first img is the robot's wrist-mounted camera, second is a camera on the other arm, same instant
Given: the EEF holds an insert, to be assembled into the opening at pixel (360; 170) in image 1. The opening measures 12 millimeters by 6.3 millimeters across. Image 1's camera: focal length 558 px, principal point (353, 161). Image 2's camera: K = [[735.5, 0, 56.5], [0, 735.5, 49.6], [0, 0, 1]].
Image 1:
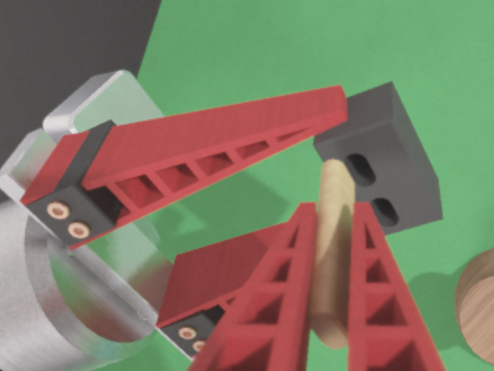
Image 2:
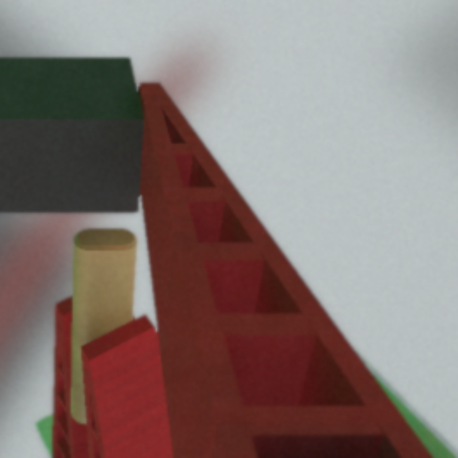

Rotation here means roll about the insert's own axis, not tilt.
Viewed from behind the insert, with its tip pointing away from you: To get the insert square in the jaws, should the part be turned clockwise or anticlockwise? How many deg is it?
clockwise, 23.4°
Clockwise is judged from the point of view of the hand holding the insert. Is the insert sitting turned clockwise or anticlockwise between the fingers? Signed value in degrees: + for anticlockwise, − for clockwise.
23.4
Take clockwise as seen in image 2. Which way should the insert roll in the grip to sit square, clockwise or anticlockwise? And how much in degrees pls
anticlockwise, 23.4°
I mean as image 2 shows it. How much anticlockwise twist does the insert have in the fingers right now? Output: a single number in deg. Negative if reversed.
-23.4
